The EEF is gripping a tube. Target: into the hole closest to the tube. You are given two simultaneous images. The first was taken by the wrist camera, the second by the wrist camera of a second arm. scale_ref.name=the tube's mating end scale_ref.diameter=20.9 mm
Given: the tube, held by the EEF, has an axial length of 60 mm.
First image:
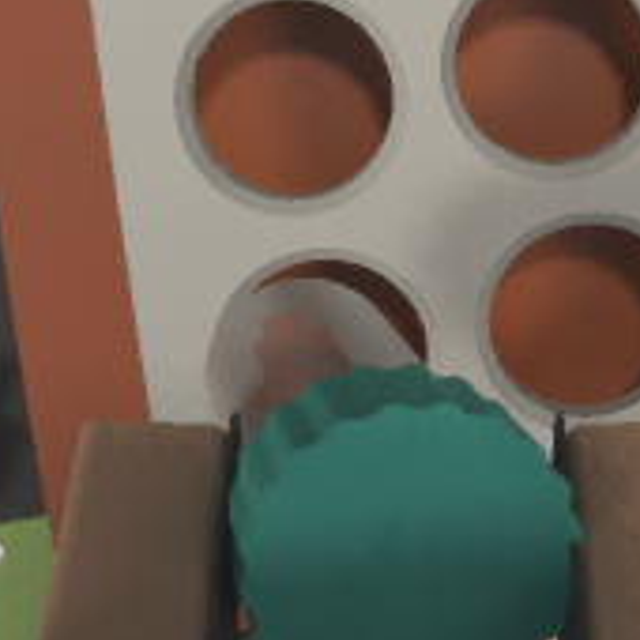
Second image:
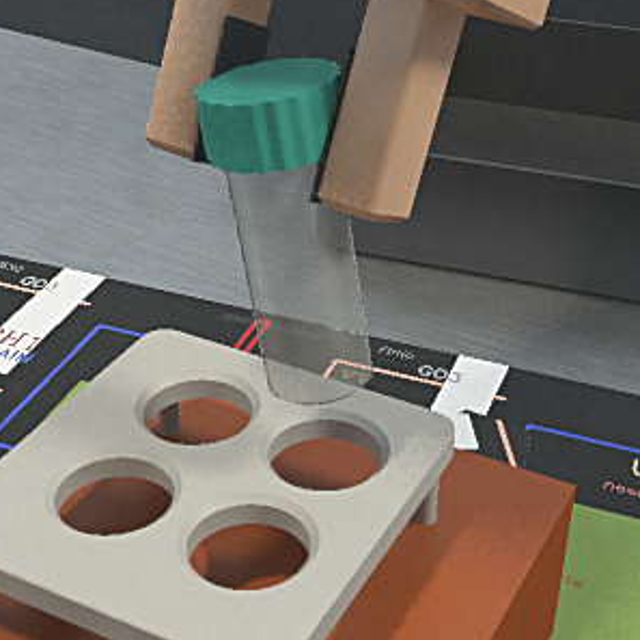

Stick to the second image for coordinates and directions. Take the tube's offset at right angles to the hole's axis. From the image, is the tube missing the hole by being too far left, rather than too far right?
Yes
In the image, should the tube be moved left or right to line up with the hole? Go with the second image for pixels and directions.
Right
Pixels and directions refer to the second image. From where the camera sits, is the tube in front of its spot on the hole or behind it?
in front
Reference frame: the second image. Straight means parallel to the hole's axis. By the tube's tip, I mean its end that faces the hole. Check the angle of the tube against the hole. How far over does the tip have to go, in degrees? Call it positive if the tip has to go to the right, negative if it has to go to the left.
-9°
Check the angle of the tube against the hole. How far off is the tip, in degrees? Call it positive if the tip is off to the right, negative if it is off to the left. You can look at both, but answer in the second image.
+9°
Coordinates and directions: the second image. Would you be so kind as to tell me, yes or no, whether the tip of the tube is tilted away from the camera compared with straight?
No
